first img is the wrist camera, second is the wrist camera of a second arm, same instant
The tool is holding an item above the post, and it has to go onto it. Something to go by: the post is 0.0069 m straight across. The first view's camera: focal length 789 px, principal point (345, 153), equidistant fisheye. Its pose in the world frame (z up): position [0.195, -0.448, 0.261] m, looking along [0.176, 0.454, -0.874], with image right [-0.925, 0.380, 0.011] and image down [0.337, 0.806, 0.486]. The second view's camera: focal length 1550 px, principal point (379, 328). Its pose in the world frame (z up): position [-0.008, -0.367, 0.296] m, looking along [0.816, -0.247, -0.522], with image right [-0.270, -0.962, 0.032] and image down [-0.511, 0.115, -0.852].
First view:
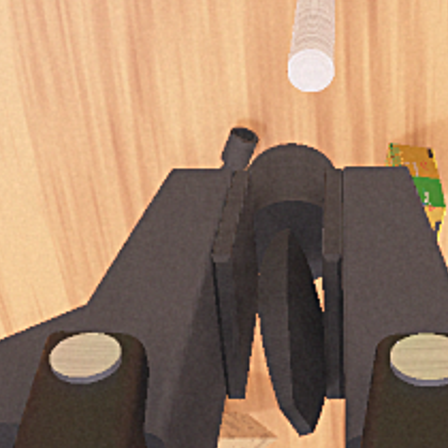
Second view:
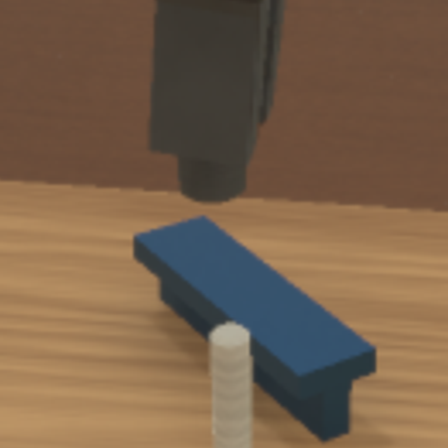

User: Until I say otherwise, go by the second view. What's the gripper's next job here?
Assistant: Swing the item's tail end 3° further from the camera, pivoting on its leading end. Move the item 2.2 mm to the right and 2.1 mm nearer to the camera. Then slide it straight on.
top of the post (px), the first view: (310, 73)
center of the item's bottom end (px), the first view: (291, 182)
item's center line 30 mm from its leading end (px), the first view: (295, 367)
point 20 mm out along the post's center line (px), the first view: (305, 138)
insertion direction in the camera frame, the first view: [-0.01, -0.49, 0.87]
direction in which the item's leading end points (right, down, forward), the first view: [-0.07, -0.50, 0.86]
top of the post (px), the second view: (230, 330)
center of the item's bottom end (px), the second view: (213, 187)
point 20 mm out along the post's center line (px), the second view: (227, 227)
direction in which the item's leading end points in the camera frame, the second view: [-0.01, 0.82, 0.57]
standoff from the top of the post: 26.3 mm
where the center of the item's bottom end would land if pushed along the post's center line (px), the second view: (216, 324)
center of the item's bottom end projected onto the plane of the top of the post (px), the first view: (300, 90)
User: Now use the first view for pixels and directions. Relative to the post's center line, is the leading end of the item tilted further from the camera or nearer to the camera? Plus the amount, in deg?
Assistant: nearer, 1°
